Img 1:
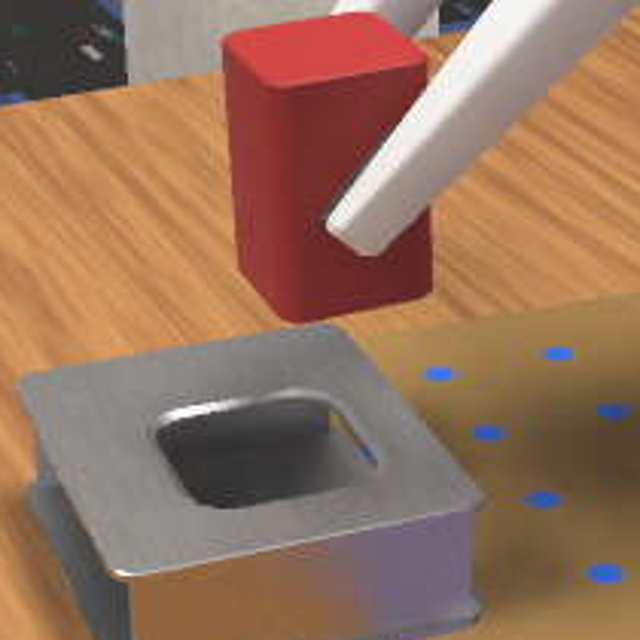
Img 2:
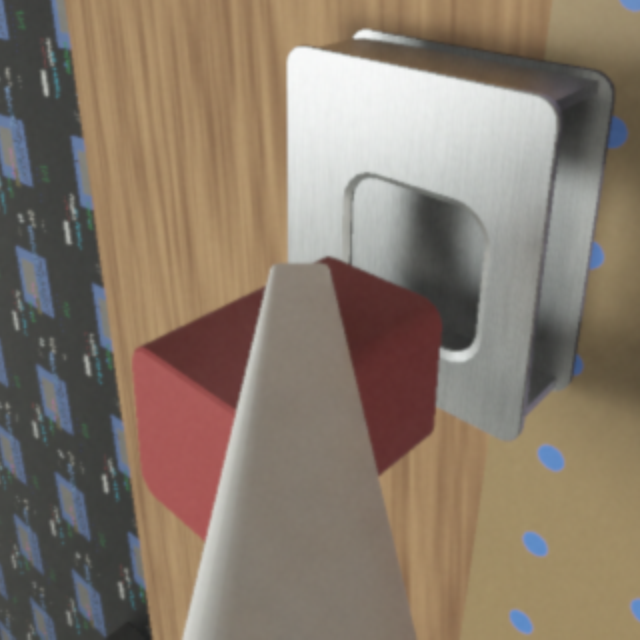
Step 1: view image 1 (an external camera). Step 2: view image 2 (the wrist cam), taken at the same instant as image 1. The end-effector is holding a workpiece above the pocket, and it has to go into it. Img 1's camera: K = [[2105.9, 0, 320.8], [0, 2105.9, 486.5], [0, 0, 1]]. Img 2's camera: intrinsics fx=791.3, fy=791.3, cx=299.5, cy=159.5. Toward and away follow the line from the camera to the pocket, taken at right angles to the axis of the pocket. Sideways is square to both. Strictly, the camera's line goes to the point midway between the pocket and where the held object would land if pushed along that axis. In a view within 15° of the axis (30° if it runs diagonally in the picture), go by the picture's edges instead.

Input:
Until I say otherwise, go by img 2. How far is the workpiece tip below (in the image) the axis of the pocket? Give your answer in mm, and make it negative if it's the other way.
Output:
10.8
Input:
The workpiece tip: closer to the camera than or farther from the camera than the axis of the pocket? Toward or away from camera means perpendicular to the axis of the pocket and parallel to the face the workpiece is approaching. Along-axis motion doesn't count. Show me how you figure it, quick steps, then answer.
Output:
Img 2: leading end at [375, 343], pocket at [408, 265]
Img 1: leading end at [334, 280], pocket at [265, 446]
Let g be the gap along the axis, d the offset away from img 2's camera, and s the offset downward in img 2
s ≈ 10.8 mm
In img 2 it looks 14.7 mm out along the axis: 0.68 g + 0.73 d - 0.03 s = 14.7
In img 1 it looks 33.4 mm out along the axis: 0.87 g - 0.44 d - 0.22 s = 33.4
Solving: g = 35.0 mm, d = -12.0 mm
Answer: closer
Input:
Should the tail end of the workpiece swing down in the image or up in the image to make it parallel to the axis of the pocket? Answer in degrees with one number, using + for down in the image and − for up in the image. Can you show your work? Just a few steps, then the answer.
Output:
Leading end at [375, 343]
30 mm back along its center line: [273, 407]
If it were straight, that would be at [277, 410]
The difference has a component of 4.2 px up in the image
At about 5.5 px/mm, that's 4.2 / 5.5 = 0.8 mm
Its tail end leans asin(0.8 / 30) = 2° that way, so its leading end points down in the image
Answer: 2
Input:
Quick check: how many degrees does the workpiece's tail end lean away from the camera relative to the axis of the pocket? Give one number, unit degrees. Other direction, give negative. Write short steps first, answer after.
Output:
If it were straight, the workpiece would be seen about 48° from end-on
It's seen about 49° from end-on
Its tail end leans 49 - 48 = 1° farther from the camera, so its leading end points closer to the camera
Answer: 1
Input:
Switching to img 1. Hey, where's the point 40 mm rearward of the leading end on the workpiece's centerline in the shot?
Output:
[325, 93]
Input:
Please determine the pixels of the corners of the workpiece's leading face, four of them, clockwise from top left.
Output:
[235, 264], [377, 236], [436, 296], [286, 327]
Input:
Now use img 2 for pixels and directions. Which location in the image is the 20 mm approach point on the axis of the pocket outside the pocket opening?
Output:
[360, 295]
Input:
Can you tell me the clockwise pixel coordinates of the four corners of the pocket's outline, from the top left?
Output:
[349, 172], [485, 216], [471, 364], [345, 306]
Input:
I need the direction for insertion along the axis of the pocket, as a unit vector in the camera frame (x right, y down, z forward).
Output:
[0.68, -0.26, 0.69]
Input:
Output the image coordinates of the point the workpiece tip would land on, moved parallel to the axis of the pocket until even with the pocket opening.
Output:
[463, 283]
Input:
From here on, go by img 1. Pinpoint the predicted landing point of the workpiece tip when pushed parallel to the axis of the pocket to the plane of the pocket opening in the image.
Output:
[335, 429]
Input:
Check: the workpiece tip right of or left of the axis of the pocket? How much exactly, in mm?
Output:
right, 14.9 mm
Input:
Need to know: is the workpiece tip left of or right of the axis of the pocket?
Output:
right
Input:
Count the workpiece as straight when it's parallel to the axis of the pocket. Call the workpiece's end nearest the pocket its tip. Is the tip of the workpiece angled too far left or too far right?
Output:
Too far right
